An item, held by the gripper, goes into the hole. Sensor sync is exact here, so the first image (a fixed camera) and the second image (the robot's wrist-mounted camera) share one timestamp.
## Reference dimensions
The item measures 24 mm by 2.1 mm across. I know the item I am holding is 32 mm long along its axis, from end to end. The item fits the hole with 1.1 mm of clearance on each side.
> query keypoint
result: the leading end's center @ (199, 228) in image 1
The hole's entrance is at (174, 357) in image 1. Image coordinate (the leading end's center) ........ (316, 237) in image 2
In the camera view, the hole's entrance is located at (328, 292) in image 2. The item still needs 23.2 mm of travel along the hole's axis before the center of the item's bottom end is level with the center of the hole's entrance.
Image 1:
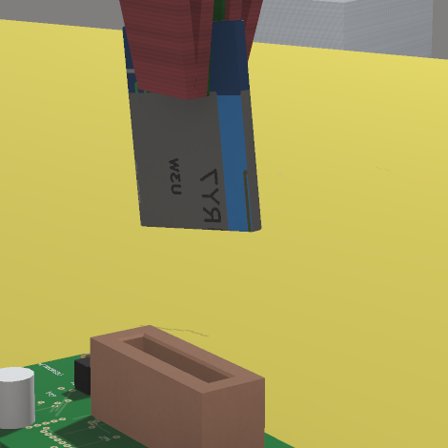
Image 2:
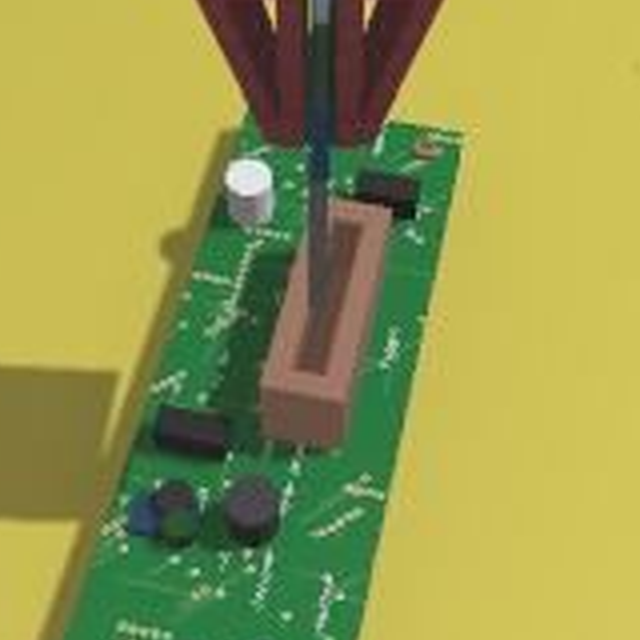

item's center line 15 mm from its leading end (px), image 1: (191, 132)
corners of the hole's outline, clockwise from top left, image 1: (120, 338), (143, 334), (232, 376), (208, 381)
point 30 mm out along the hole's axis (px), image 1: (174, 176)
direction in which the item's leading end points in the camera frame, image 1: [0.07, 0.99, 0.12]
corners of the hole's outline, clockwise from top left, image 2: (333, 218), (362, 223), (323, 373), (292, 367)
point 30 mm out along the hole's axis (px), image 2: (330, 159)
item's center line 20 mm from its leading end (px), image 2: (319, 119)
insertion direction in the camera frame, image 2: [0.00, 0.65, 0.76]
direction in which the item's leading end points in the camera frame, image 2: [-0.02, 0.75, 0.66]
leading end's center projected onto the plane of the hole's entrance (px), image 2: (316, 336)
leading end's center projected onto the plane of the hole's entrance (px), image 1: (199, 369)
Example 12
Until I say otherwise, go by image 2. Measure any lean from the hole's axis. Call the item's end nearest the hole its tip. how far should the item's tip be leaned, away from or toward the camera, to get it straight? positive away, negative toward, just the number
+8°
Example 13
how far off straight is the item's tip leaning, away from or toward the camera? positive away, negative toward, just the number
-8°
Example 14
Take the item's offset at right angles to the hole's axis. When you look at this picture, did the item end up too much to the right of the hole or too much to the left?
left
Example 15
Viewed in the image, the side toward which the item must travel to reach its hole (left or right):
Right
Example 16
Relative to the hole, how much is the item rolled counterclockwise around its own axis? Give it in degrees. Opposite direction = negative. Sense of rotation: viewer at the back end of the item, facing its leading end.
13
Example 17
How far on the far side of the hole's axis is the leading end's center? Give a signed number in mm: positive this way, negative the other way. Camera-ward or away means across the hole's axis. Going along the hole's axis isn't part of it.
-7.3
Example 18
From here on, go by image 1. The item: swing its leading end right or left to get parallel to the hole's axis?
left
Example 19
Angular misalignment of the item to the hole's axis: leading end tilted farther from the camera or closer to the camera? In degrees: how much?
6° closer
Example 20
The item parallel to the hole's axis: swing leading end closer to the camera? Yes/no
no
